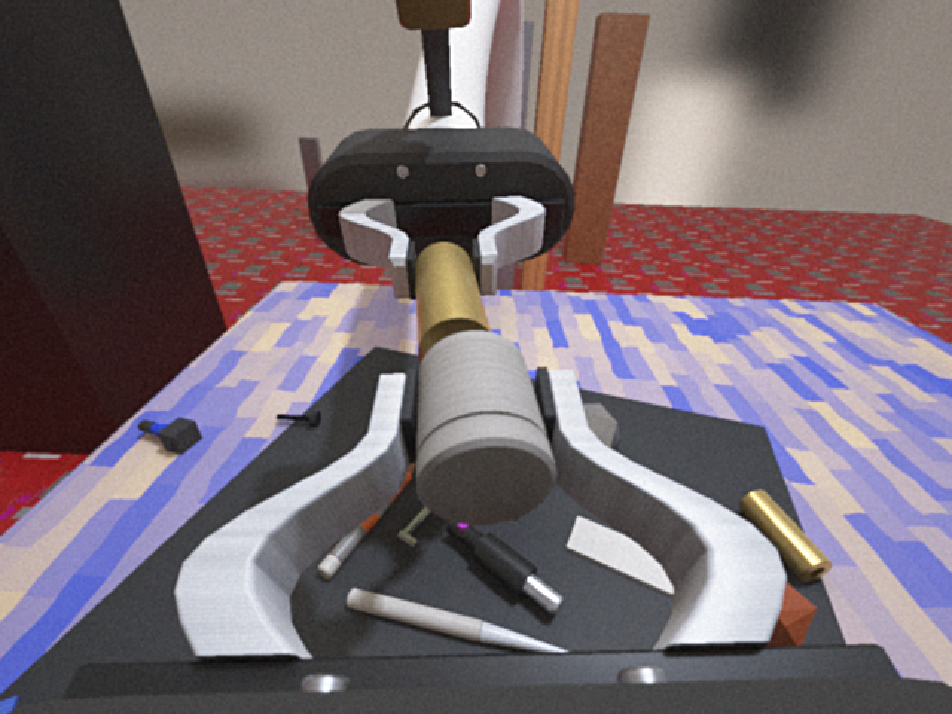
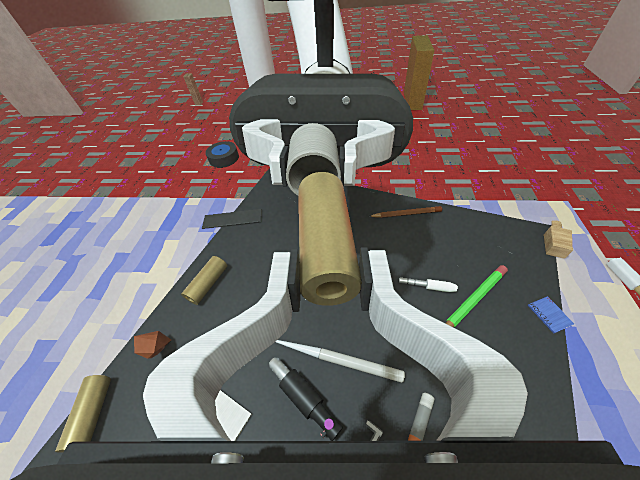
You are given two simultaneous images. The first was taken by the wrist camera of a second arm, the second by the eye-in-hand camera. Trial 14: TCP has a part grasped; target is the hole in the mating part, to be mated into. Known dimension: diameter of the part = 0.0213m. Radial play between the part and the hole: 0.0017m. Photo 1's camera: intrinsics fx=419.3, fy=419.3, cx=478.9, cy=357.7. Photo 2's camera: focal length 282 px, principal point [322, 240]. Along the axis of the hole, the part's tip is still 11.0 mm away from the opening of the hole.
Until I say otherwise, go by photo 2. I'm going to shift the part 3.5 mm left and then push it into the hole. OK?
Not yet. Swing the part's back end 2 degrees left and 2 degrees closer to the camera, pivoting on its tip. Then make that move, and push it straight in.
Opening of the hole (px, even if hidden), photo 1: [473, 375]
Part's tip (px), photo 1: [457, 351]
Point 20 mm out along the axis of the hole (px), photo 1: [467, 330]
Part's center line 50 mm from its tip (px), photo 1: [444, 274]
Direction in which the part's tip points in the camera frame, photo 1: [0.14, 0.58, -0.80]
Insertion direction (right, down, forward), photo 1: [0.10, 0.62, -0.78]
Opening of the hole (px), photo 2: [313, 177]
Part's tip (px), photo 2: [321, 191]
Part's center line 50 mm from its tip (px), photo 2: [330, 279]
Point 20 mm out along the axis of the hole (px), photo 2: [313, 202]
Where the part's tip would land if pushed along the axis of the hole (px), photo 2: [320, 178]
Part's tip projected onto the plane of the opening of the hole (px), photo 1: [459, 377]
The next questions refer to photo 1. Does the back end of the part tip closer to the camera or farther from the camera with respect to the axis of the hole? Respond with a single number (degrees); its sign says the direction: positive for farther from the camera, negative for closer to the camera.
2
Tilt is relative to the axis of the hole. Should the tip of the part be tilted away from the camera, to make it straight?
Yes
